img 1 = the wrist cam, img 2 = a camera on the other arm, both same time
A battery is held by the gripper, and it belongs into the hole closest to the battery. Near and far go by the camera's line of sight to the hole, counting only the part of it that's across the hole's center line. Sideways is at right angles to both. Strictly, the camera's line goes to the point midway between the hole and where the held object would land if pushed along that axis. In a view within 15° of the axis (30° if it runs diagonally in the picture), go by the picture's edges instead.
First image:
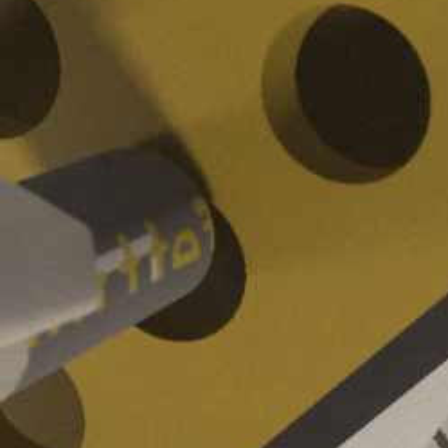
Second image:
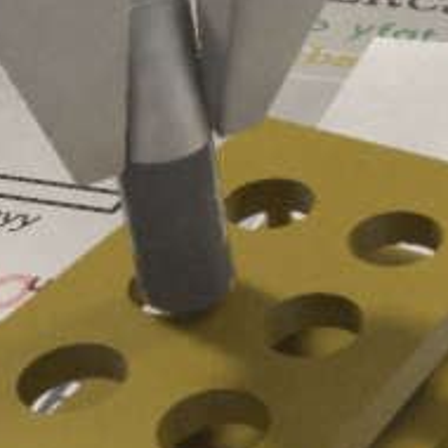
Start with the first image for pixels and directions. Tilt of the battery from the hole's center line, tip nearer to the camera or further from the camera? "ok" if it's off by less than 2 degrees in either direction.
ok

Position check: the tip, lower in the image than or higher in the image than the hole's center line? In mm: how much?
3.9 mm higher

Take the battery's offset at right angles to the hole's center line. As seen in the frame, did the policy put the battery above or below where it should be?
Above
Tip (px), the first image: [142, 226]
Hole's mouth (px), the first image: [167, 262]
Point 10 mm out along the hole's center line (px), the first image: [104, 295]
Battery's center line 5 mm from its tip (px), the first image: [110, 240]
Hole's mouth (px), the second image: [178, 283]
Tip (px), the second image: [188, 286]
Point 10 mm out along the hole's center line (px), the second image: [168, 229]
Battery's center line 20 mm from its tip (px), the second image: [167, 174]
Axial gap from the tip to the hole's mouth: 1.8 mm
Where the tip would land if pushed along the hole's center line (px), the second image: [190, 295]
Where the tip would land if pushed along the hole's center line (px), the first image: [153, 221]
